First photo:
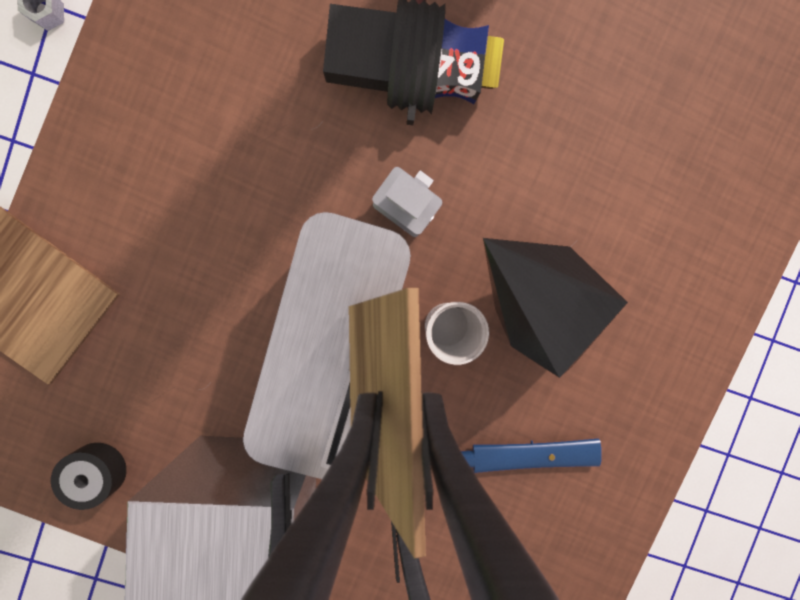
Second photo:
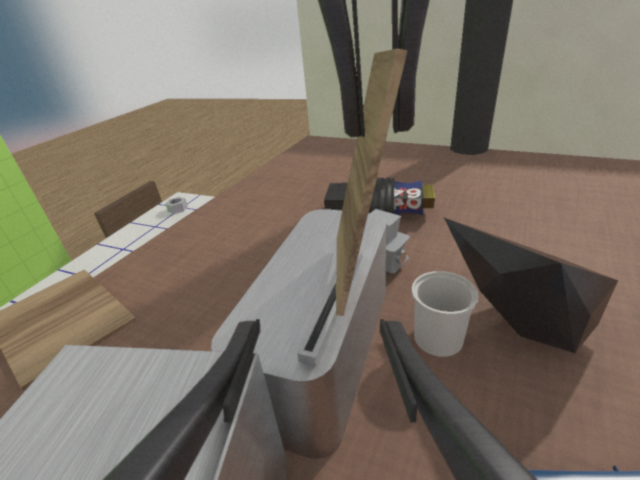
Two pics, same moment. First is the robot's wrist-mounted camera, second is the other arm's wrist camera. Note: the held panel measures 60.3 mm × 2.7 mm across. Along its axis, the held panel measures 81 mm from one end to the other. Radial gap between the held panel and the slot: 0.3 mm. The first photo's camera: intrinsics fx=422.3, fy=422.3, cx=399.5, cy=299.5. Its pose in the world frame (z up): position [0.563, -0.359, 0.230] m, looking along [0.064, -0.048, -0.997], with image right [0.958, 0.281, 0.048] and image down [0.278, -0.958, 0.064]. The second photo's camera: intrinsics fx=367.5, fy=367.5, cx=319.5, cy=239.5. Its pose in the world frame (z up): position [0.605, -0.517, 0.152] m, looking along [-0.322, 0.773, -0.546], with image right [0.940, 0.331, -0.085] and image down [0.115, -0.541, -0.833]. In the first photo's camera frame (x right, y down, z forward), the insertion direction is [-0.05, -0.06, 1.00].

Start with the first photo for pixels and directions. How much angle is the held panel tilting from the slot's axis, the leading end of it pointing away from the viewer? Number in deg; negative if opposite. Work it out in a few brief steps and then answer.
Leading end at (353, 379)
50 mm back along its center line: (382, 398)
If it were straight, that would be at (342, 422)
The difference has a component of 30.1 px toward the viewer
At about 3.33 px/mm, that's 30.1 / 3.33 = 9.0 mm
Its rear end leans asin(9.0 / 50) = 10° that way, so its leading end points away from the viewer
Answer: 10
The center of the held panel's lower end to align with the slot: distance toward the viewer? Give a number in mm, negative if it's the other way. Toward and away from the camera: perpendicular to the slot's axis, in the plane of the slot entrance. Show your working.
The first photo: leading end at (353, 379), slot at (349, 397)
The second photo: leading end at (339, 270), slot at (334, 292)
Let g be the gap along the axis, d the offset away from the first photo's camera, and s the offset to the right in the first photo
s ≈ -0.2 mm
In the first photo it looks -7.3 mm out along the axis: 0.29 g + 0.96 d = -7.3
In the second photo it looks 8.8 mm out along the axis: 0.75 g - 0.63 d - 0.21 s = 8.8
Solving: g = 4.2 mm, d = -8.9 mm
Answer: -8.9
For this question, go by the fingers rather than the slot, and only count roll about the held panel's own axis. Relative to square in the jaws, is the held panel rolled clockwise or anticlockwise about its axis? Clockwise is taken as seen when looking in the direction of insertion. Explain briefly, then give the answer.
Across its leading end, its midline runs from (351, 306) to (354, 454)
Square in the fingers, that would run from (353, 306) to (352, 454)
So it's rolled about 2° anticlockwise
Answer: Anticlockwise
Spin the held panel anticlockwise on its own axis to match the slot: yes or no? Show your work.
Across its leading end, its midline runs from (351, 306) to (354, 454)
Matched to the slot, that would run from (372, 308) to (333, 453)
So it's rolled about 17° anticlockwise
Answer: No
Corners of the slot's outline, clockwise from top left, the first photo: (365, 327), (372, 329), (333, 465), (325, 463)
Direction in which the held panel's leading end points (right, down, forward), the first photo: [-0.28, 0.07, 0.96]
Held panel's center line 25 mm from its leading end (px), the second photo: (351, 215)
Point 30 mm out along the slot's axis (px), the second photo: (329, 228)
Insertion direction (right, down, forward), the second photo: [0.09, 0.83, 0.55]
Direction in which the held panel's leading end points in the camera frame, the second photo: [-0.16, 0.88, 0.44]
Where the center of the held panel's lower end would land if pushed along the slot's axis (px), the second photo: (340, 278)
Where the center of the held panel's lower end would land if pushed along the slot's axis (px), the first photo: (353, 376)
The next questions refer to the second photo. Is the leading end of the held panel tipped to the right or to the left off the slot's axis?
Left
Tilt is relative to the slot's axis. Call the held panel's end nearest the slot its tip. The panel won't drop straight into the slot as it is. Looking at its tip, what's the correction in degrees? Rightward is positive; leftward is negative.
+14°
